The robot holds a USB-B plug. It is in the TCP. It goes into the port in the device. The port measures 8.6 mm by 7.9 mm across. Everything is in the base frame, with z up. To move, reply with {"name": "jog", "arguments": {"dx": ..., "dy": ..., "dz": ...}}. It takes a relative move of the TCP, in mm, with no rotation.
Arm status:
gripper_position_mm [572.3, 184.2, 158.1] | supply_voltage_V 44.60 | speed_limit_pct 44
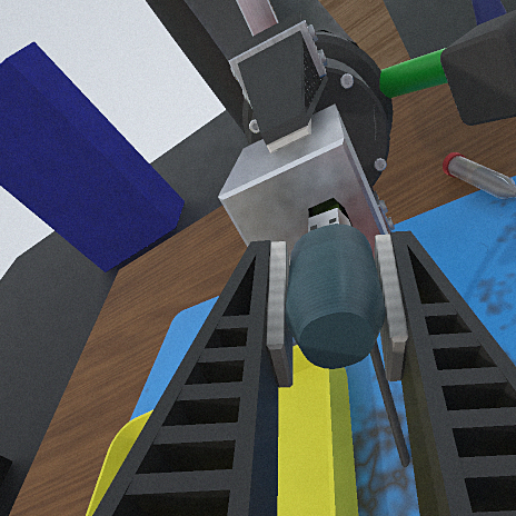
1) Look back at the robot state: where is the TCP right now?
[572.3, 184.2, 158.1]

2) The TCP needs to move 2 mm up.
{"name": "jog", "arguments": {"dx": 0.0, "dy": 0.0, "dz": 2.0}}
